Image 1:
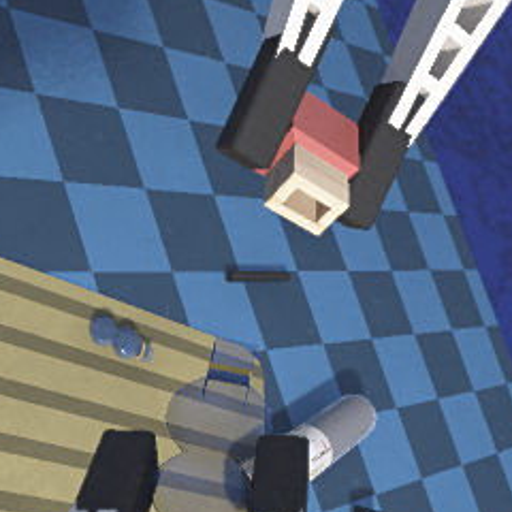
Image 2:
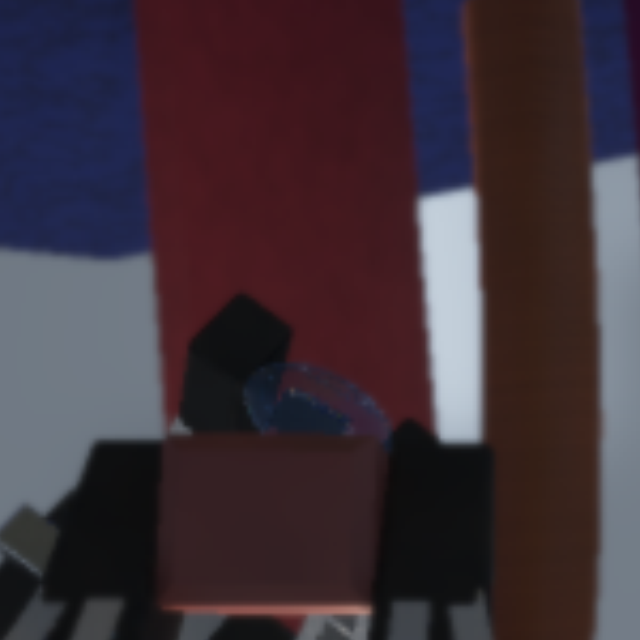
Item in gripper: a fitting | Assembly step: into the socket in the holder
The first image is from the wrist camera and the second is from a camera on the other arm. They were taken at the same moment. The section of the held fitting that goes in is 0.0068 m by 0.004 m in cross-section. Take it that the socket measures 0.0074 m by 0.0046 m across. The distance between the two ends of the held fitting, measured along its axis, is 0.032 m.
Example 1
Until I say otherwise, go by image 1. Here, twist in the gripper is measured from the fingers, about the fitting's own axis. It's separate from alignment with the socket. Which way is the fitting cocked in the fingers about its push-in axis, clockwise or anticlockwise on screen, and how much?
clockwise, 7°
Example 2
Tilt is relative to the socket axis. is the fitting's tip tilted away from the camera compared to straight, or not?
no
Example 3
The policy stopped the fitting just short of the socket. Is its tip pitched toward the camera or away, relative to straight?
Its tip is pitched toward the camera.
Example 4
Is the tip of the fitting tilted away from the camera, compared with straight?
No
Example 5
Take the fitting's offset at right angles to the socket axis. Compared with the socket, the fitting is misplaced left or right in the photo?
Left
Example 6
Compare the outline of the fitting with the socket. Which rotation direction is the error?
Counterclockwise
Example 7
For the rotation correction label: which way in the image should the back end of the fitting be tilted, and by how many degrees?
Right, 8°
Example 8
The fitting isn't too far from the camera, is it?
Yes, it is.
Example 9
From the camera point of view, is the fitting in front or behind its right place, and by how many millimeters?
Behind, 9.5 mm
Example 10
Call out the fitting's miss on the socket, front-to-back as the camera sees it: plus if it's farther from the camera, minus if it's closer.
+9.5 mm
